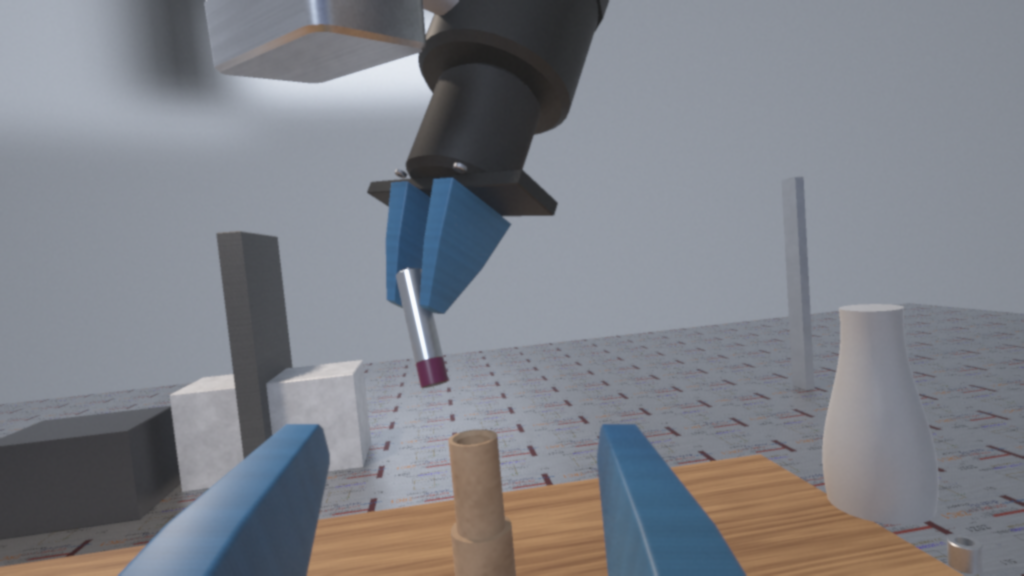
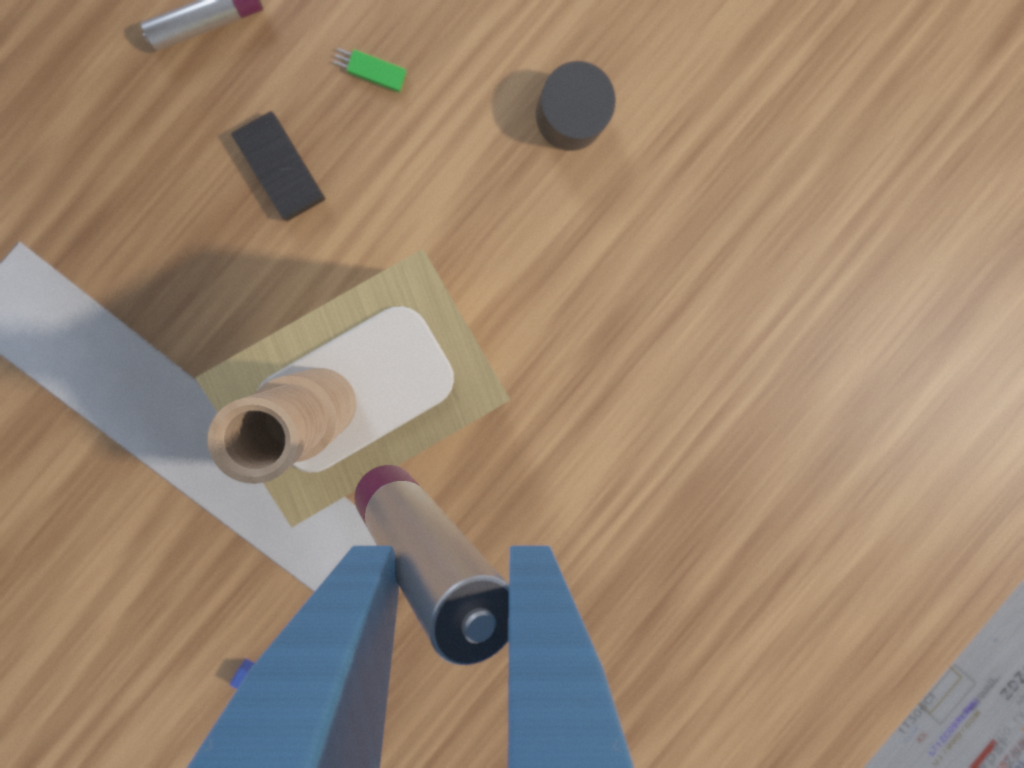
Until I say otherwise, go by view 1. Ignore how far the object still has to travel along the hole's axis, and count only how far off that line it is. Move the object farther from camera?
No
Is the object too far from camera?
Yes
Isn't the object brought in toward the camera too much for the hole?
No
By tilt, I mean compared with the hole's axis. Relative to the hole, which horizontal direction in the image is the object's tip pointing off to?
Right
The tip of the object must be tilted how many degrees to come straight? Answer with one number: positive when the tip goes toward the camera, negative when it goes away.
-17°
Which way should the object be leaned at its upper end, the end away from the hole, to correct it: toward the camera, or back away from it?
Toward the camera
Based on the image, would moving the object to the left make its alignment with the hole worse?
Yes
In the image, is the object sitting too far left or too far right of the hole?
Left
